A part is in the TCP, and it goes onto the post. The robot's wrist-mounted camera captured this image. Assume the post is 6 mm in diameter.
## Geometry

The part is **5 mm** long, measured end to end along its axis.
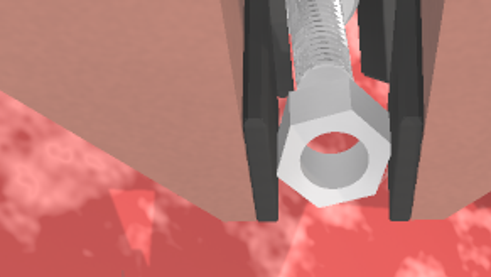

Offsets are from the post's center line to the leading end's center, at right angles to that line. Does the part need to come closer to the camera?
No.
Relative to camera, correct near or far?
Far
